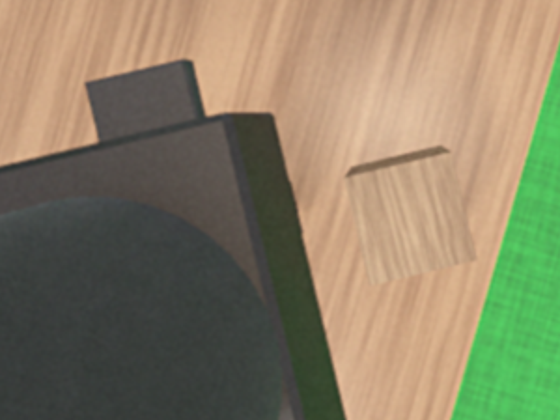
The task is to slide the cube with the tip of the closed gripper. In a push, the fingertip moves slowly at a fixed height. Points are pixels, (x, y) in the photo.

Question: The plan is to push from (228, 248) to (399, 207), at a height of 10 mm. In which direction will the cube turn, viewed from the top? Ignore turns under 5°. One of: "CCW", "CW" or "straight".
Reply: straight
